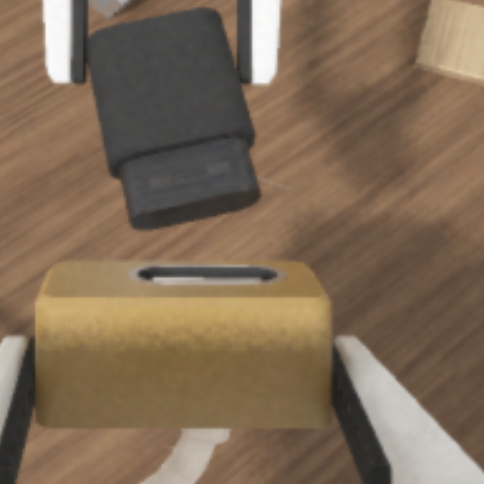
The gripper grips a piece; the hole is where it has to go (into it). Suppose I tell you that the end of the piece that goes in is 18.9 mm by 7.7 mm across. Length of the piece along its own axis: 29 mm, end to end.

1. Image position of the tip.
(196, 211)

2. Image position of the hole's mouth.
(207, 274)

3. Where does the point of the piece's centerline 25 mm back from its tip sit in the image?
(158, 57)

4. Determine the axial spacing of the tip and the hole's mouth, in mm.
8.9 mm

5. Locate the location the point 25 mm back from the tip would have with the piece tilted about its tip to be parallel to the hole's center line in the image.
(195, 31)

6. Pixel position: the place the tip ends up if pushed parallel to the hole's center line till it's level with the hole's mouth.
(196, 276)

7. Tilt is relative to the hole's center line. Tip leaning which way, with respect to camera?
Toward the camera.

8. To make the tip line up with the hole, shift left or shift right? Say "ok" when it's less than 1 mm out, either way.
Right

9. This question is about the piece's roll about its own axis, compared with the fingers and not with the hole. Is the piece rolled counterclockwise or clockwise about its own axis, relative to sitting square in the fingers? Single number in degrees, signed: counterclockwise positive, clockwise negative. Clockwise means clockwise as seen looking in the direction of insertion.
-1.7

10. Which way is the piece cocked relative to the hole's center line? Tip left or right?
Right

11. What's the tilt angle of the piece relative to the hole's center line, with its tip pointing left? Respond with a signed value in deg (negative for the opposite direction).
-13.2

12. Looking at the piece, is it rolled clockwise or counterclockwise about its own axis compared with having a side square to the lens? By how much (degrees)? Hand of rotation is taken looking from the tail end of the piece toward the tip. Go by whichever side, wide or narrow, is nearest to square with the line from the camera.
Counterclockwise, 3.8°

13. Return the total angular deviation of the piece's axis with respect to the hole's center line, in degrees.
34.1°
